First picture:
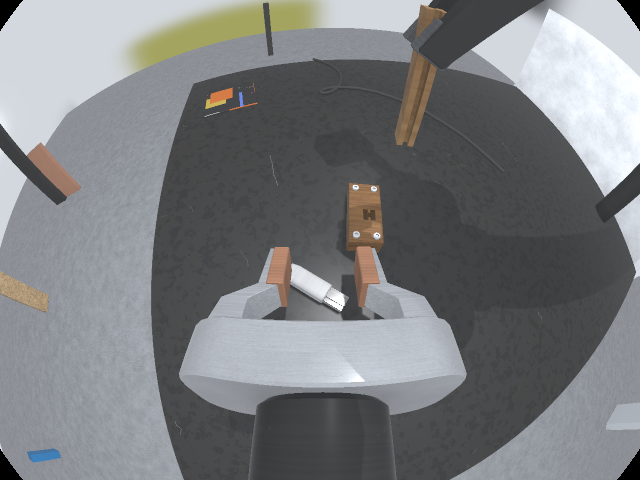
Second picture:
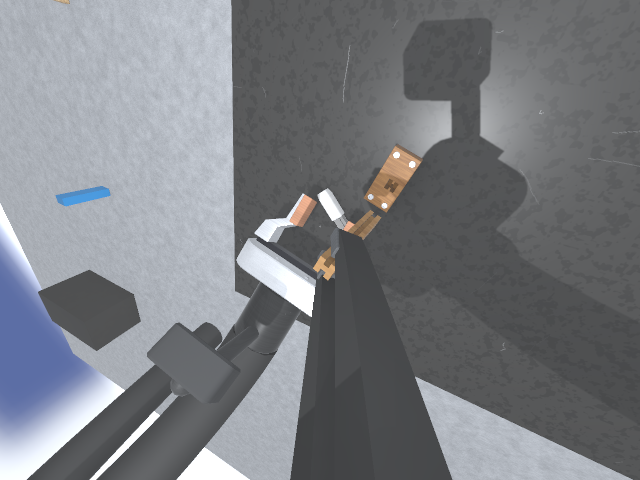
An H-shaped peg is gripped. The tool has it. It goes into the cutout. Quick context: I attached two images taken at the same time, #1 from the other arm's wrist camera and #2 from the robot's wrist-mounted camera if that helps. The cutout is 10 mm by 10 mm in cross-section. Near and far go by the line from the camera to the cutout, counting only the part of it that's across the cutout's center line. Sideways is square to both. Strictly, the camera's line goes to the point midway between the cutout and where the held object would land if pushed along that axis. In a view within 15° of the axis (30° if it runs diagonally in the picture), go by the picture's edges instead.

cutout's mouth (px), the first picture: [369, 214]
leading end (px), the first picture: [403, 140]
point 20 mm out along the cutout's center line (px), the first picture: [374, 200]
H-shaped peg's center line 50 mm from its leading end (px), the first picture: [425, 55]
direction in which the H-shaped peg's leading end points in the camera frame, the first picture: [0.04, 0.42, 0.91]
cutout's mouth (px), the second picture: [391, 186]
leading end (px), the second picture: [372, 218]
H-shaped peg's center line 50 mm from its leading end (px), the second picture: [343, 248]
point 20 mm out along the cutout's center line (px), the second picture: [387, 191]
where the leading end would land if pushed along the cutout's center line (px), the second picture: [393, 190]
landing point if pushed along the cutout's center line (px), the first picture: [374, 217]
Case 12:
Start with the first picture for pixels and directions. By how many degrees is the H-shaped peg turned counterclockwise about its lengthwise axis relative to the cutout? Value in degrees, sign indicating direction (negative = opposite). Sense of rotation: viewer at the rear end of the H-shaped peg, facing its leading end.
-2
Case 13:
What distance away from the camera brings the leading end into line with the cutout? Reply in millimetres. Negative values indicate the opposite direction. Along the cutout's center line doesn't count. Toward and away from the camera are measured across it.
+0.9
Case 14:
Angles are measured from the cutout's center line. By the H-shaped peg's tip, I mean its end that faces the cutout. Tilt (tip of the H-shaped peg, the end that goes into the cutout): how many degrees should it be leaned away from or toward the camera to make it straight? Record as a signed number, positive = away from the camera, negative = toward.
-2°
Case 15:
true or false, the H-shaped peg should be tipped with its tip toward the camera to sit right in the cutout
true
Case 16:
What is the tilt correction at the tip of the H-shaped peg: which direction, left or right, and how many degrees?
Left, 3°
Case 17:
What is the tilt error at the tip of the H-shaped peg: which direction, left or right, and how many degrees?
Right, 3°
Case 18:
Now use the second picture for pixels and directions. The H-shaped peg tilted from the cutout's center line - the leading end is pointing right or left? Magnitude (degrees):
right, 4 deg
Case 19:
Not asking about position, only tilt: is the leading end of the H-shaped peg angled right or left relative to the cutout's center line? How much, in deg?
right, 4 deg
